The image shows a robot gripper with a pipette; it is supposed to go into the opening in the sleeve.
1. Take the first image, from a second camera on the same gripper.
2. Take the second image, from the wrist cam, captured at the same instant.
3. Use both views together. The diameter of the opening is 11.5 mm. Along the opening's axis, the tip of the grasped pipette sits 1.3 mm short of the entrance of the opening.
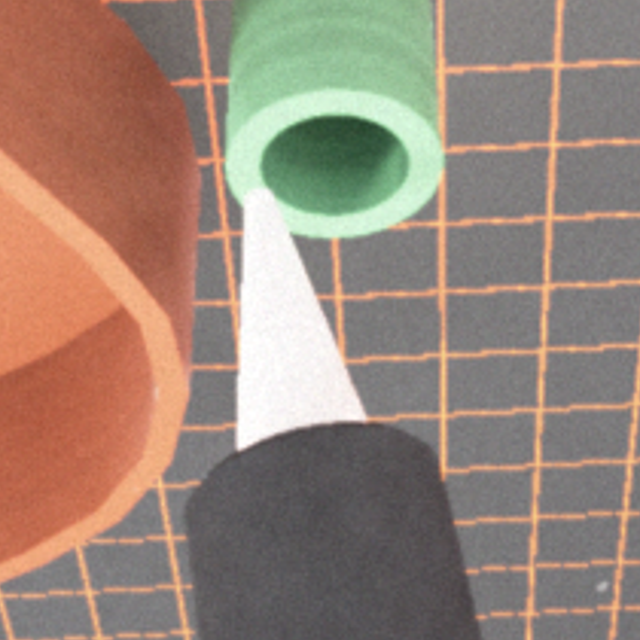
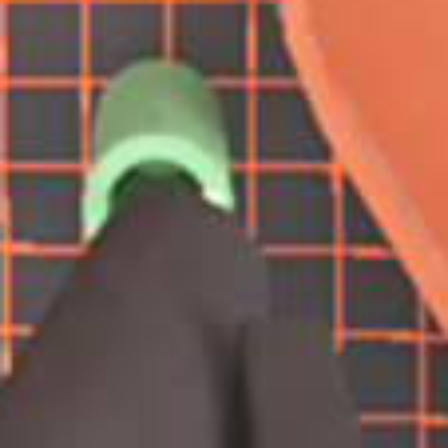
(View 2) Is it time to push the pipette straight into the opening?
No. Swing the pipette's back end 9° to the right and 6° further from the camera, pivoting on its tip. Move the pipette 6 mm to the left and 1 mm further from the camera. Then guide it straight in.
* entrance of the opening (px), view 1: (334, 166)
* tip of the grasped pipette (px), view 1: (258, 196)
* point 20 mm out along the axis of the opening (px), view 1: (339, 389)
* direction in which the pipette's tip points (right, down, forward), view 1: [-0.21, -0.68, 0.70]
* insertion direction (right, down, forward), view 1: [-0.05, -0.62, 0.78]
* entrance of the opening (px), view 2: (157, 209)
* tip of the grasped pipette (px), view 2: (210, 201)
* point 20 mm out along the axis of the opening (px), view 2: (155, 299)
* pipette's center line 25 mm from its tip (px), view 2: (174, 287)
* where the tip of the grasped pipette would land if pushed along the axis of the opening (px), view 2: (210, 196)
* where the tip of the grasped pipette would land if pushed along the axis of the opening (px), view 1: (259, 183)
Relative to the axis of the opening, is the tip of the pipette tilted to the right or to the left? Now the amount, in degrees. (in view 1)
9° left
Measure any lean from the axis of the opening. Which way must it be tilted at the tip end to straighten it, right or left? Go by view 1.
right
